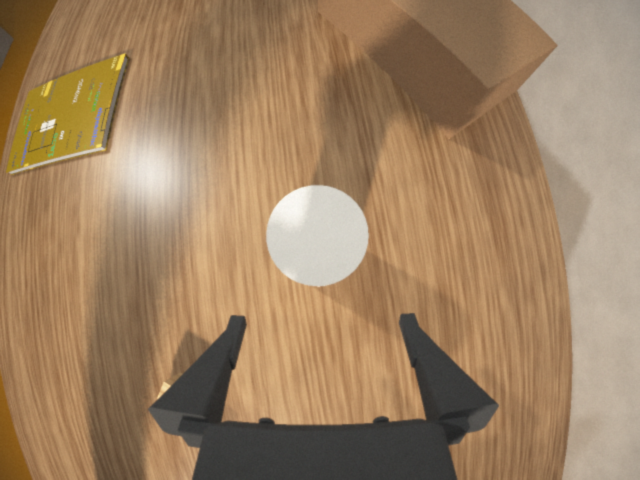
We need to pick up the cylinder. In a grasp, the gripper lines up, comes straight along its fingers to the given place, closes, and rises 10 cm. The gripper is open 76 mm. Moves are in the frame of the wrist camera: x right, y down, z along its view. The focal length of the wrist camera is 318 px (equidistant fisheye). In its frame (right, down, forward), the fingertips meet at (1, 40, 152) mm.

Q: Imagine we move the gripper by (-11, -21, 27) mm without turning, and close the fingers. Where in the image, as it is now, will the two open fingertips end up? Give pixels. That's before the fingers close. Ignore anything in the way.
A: (237, 272) and (370, 271)

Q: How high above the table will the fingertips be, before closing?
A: 88 mm

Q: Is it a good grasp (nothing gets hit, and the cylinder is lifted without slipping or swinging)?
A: No

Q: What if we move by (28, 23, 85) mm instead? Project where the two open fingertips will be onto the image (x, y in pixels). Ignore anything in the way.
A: (308, 322) and (406, 319)

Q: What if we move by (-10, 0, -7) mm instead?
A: (223, 322) and (382, 322)

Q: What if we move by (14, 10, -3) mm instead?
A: (273, 342) and (426, 338)
